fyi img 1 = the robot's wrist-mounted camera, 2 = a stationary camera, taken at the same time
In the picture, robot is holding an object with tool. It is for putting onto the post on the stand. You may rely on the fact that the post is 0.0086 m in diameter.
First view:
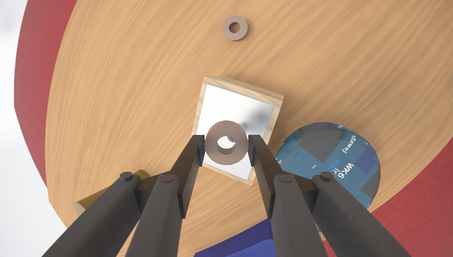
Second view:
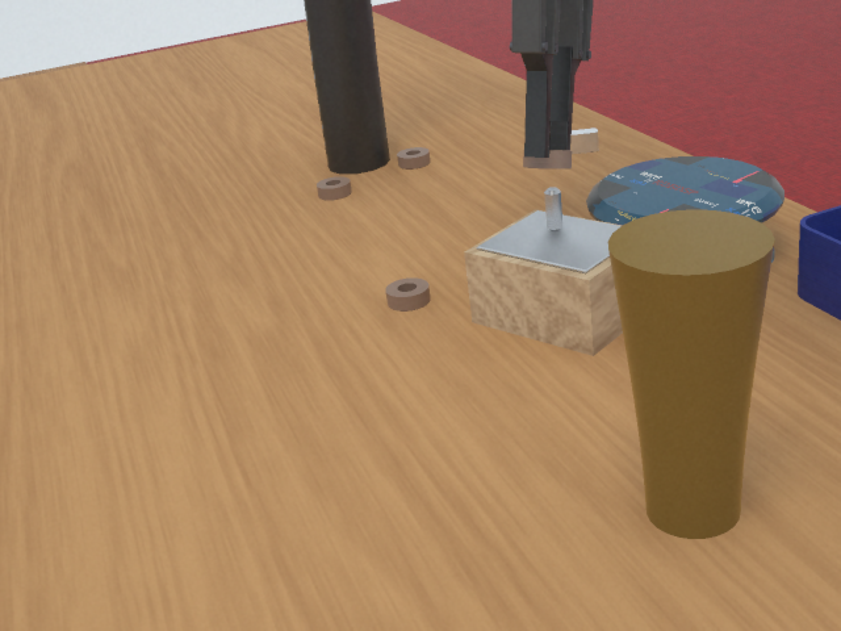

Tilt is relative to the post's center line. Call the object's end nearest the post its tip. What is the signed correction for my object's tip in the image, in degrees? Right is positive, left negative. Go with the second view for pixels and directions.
7°

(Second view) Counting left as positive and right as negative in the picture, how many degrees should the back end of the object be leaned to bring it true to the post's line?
7°

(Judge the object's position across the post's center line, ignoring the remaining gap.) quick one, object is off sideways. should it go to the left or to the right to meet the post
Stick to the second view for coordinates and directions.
to the right

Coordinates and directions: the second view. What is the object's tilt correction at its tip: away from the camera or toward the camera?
The tip needs 17° away from the camera.

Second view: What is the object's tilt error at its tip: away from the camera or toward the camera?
The tip is off by 17° toward the camera.

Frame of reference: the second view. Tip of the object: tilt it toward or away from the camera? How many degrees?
Away, 17°
